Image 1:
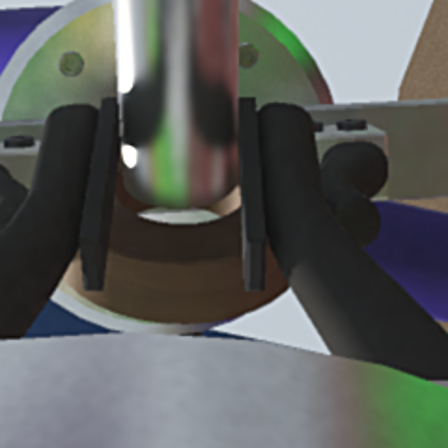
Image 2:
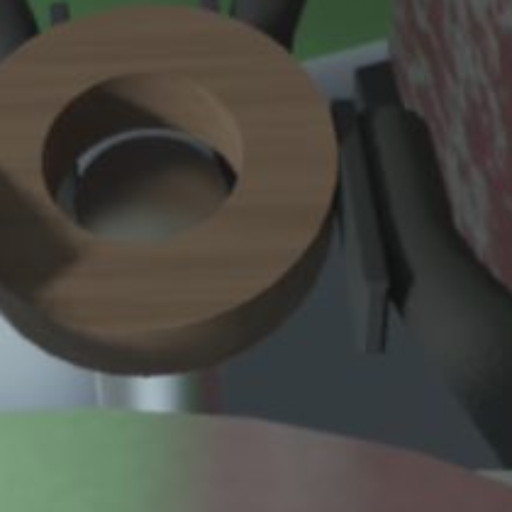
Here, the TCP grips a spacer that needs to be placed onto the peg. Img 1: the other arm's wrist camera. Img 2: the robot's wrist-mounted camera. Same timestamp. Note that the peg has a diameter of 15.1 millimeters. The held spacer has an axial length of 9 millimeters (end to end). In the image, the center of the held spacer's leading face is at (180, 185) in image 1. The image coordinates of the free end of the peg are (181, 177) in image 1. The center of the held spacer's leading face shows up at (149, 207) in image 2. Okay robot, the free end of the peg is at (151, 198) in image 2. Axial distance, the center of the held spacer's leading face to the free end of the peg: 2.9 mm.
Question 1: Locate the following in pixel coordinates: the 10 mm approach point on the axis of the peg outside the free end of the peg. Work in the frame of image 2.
(148, 140)

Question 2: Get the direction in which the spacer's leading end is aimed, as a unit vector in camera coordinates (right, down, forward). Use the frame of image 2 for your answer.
[0.09, 0.60, 0.80]

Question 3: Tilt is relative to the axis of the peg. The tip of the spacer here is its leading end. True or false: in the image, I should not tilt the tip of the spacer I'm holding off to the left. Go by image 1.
False

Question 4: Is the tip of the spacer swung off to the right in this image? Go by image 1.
Yes.

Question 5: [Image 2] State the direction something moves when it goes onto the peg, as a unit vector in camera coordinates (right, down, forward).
[0.04, 0.60, 0.80]

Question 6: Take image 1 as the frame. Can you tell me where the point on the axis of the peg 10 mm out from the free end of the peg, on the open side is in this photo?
(183, 241)

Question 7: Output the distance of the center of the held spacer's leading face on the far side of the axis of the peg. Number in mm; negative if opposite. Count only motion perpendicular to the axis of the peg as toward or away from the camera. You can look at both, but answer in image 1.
+3

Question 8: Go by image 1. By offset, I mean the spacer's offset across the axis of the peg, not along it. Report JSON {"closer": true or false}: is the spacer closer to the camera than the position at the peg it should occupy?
{"closer": false}

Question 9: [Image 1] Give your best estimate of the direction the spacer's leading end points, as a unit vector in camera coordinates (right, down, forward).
[0.03, -0.90, -0.44]

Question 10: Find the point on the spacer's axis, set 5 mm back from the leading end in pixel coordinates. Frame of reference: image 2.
(145, 179)

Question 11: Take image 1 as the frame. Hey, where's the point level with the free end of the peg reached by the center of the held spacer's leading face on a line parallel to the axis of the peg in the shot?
(179, 166)

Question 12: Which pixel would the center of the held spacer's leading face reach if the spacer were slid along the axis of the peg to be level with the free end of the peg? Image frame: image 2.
(150, 223)
